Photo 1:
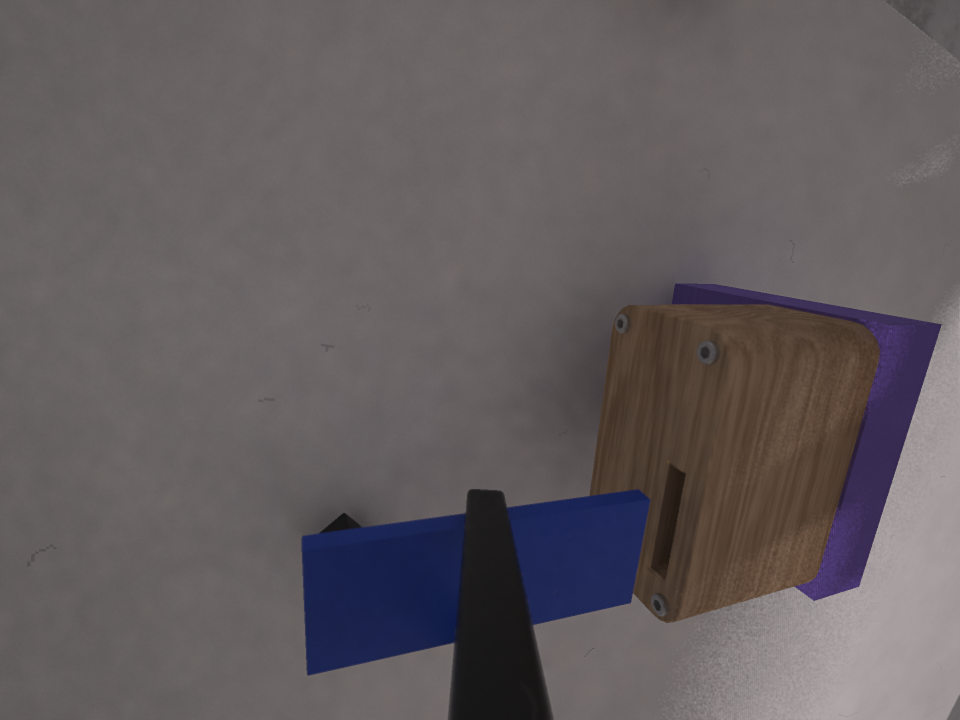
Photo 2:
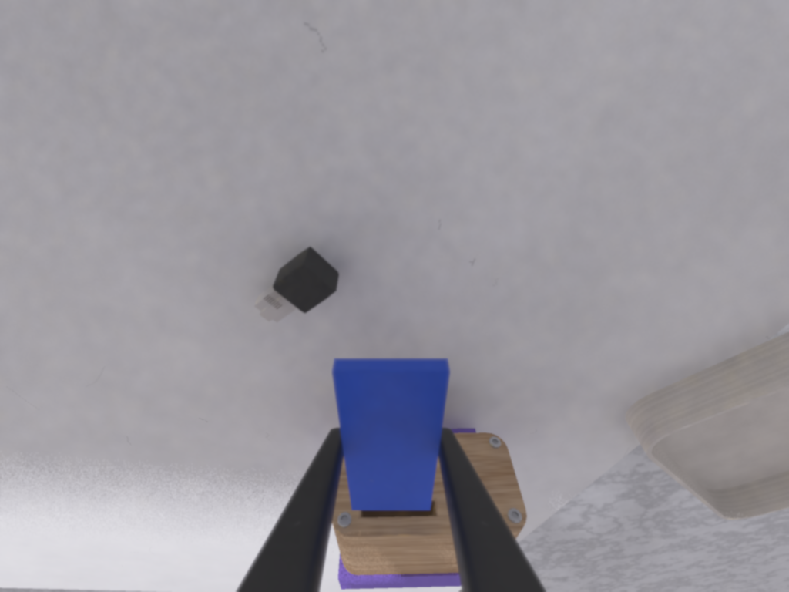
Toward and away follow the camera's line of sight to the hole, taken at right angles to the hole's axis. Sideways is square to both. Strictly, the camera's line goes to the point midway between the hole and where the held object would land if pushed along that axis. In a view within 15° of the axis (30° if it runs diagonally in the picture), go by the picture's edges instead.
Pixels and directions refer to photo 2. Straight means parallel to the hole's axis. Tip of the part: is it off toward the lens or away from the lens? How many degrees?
Toward the lens, 3°
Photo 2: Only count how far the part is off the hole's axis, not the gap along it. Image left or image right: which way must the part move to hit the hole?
Image right
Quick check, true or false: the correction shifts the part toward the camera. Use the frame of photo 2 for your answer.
False
